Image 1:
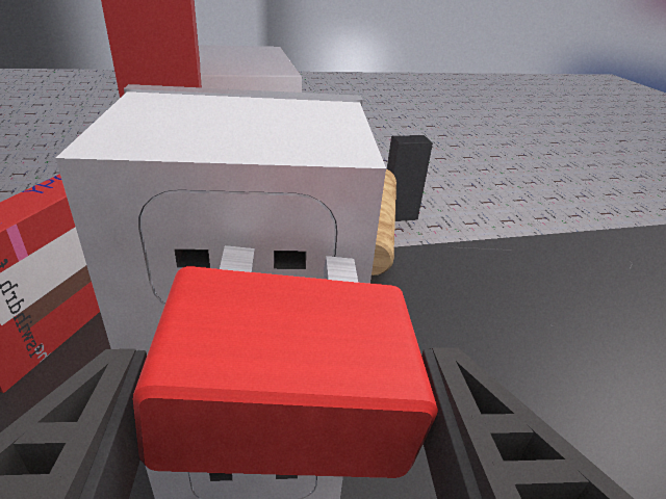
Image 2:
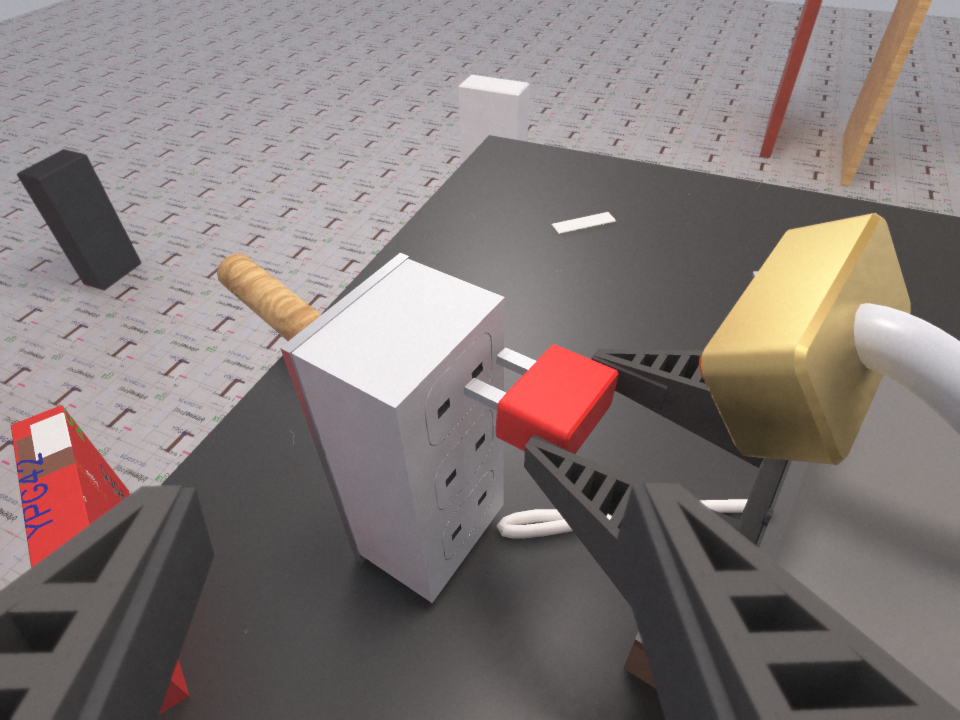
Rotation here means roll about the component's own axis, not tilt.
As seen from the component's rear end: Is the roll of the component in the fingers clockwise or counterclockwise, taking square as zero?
Clockwise
